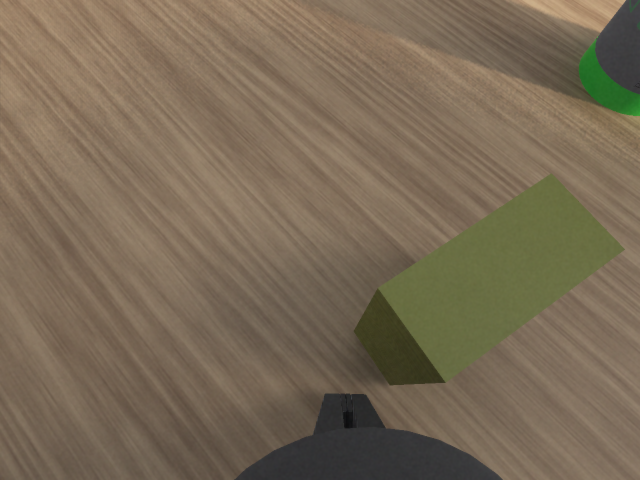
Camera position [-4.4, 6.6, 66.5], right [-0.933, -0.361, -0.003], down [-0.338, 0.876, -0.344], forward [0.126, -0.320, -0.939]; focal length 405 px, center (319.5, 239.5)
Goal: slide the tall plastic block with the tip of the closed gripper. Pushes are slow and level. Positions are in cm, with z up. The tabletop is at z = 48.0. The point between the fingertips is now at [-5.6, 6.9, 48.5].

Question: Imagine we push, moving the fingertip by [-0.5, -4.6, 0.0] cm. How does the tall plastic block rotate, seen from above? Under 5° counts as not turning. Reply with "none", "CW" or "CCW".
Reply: CW
